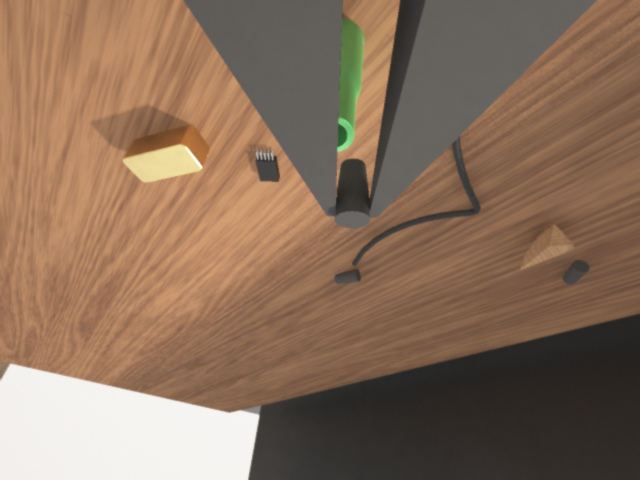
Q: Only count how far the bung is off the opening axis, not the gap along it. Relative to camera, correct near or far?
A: Near
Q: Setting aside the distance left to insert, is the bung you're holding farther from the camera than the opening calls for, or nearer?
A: Farther
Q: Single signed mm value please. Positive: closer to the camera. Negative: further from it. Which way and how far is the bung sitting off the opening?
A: -5
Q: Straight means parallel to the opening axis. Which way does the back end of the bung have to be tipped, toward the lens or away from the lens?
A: Toward the lens
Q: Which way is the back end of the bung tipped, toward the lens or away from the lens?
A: Away from the lens
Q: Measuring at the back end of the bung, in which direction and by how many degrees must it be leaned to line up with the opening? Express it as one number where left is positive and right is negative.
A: +3°
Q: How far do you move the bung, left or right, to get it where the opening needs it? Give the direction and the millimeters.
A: 9 mm left
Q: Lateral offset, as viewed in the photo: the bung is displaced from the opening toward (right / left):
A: Right
